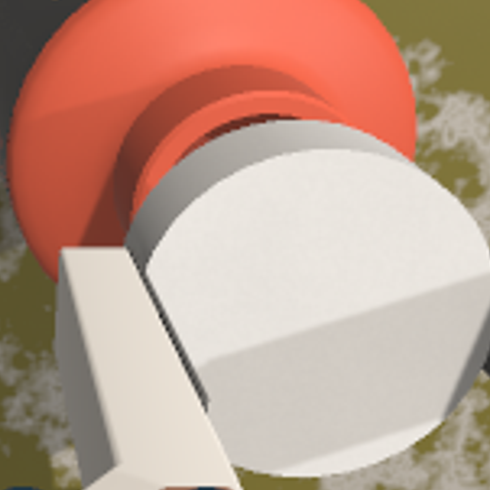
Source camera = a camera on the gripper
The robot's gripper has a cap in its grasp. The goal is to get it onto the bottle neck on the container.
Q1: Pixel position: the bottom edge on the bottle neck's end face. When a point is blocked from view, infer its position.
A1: [244, 318]
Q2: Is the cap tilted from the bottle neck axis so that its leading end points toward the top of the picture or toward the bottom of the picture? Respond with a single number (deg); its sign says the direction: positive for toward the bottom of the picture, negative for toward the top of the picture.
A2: 3.2
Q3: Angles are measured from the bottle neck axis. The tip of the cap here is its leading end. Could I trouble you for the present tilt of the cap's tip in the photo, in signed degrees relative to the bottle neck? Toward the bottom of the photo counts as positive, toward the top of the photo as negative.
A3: +3.2°
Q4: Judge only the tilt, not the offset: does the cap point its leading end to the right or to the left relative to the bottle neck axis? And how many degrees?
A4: 4.1 deg right
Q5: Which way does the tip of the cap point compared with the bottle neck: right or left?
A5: Right
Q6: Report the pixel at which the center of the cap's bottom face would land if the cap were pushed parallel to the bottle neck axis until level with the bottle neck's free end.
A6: [222, 200]
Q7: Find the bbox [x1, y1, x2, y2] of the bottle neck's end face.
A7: [138, 96, 376, 318]
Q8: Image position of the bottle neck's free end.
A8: [257, 211]
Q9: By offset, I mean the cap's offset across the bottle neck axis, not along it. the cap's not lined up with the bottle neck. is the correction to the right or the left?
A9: to the right
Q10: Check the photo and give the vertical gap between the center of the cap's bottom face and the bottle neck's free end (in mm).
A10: 27.7
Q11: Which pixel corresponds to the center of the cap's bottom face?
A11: [282, 277]
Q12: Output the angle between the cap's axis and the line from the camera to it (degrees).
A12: 26.5
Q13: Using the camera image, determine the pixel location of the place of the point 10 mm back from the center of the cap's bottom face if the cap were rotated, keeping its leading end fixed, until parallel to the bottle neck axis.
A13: [309, 310]
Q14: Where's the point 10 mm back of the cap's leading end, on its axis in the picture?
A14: [304, 306]
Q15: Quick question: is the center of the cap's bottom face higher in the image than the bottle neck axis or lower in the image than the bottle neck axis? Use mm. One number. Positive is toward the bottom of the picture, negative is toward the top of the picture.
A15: -1.8
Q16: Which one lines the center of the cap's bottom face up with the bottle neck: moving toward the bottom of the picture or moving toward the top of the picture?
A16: down
